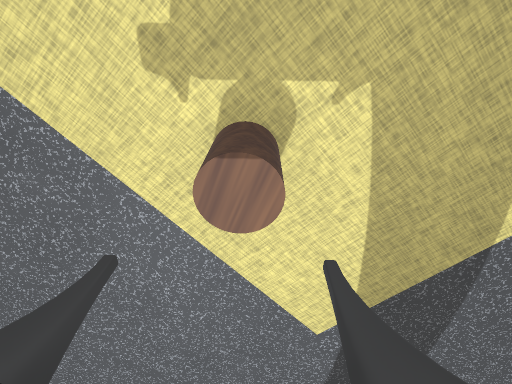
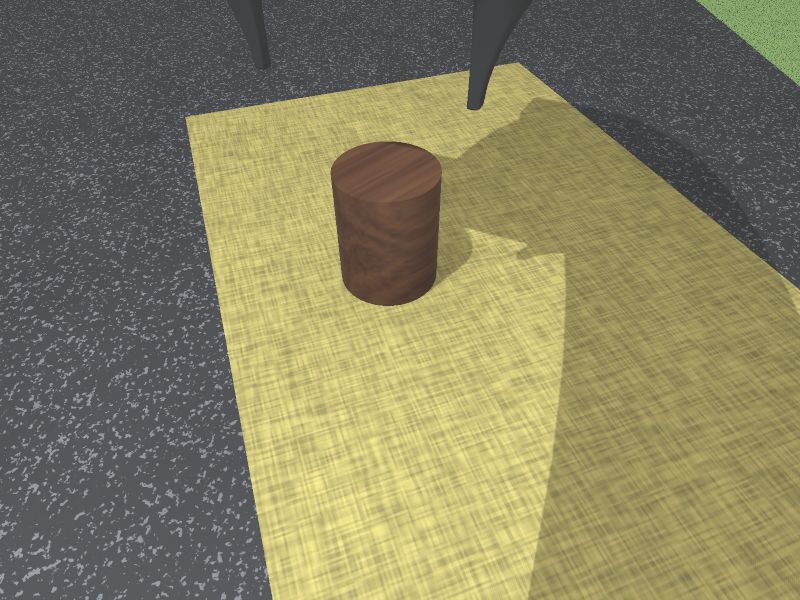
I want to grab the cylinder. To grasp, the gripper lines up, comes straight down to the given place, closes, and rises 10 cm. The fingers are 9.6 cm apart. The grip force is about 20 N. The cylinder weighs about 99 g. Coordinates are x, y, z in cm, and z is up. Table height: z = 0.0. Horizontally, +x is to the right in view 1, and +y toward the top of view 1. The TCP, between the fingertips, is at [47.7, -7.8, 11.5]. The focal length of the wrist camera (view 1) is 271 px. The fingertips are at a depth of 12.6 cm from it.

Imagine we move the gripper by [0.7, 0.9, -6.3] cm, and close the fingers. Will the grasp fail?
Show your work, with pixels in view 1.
Open fingertips: [171, 182] and [317, 185]
Their height above the table: 5.1 cm
Way in: clear.
The fingers overlap it by 1.8 cm from their tips.
Width at the pads: 5.4 cm
Once gripped, the pads press on it head-on.
Weight: about 99 g
Center of mass: [242, 172], 0.1 cm horizontally from the middle of where it's gripped
The pads can hold that.
Answer: No.
